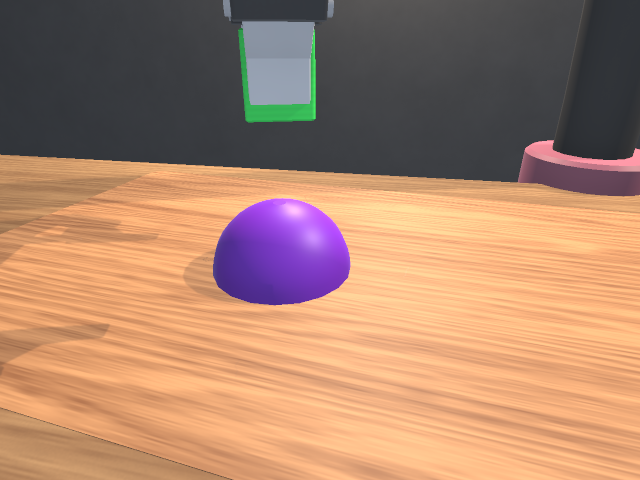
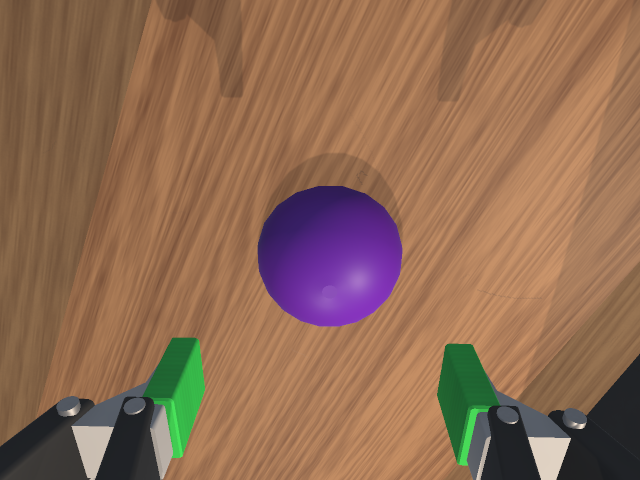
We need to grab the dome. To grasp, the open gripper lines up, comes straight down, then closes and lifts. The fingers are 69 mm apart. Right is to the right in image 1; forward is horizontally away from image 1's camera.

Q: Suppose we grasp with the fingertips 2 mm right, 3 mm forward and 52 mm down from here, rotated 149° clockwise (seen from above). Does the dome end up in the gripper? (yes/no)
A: no
